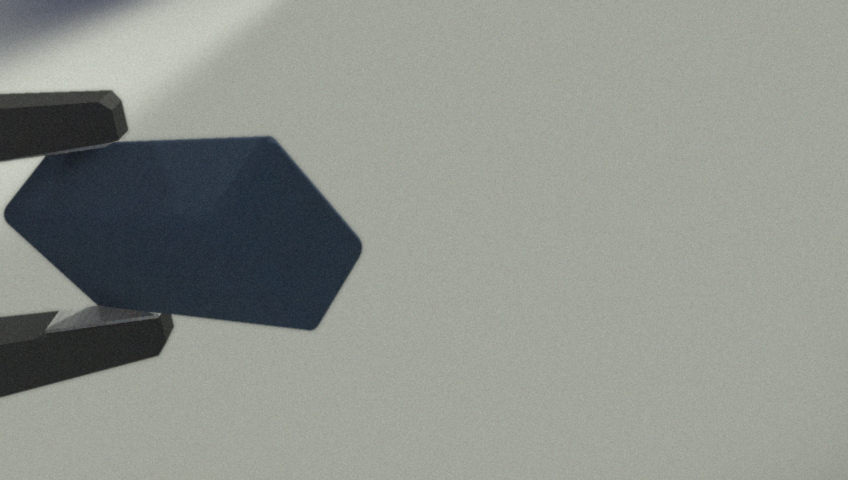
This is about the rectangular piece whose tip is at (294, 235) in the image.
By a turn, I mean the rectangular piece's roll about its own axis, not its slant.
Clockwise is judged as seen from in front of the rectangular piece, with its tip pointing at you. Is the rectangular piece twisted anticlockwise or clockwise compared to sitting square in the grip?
anticlockwise
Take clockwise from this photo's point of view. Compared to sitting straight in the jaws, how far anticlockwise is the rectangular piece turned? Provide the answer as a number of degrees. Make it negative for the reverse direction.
+31.0
